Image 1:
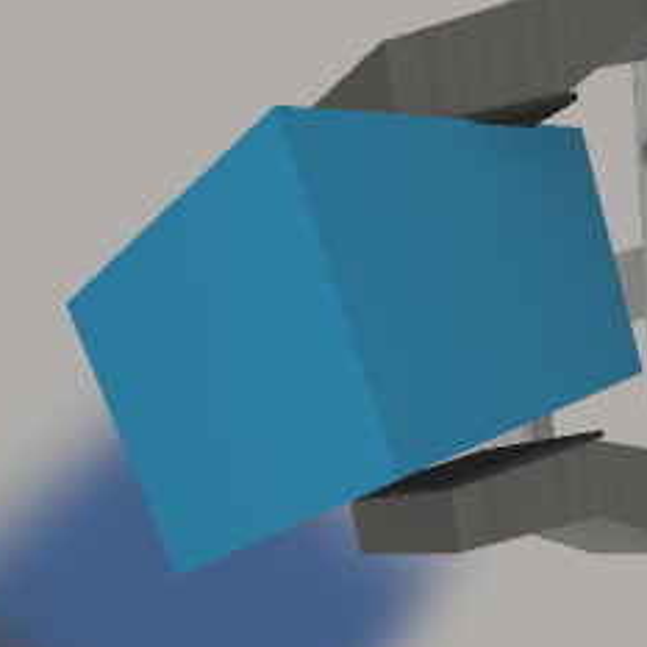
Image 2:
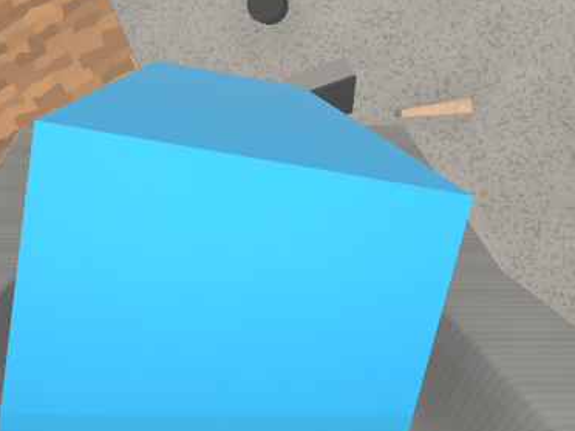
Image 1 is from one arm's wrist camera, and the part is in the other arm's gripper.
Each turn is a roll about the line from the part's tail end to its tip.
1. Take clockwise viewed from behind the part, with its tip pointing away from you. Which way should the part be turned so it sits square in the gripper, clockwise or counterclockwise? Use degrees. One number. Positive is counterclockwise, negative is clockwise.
10
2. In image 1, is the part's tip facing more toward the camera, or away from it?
Toward
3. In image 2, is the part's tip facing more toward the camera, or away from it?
Away
